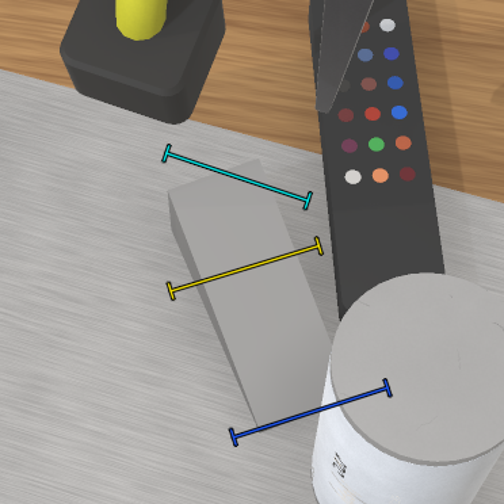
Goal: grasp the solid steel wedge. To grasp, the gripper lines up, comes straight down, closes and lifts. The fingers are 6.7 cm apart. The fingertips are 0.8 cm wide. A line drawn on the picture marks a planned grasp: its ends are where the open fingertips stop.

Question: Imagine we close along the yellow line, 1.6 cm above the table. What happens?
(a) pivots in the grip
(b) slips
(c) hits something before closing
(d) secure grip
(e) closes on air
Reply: d
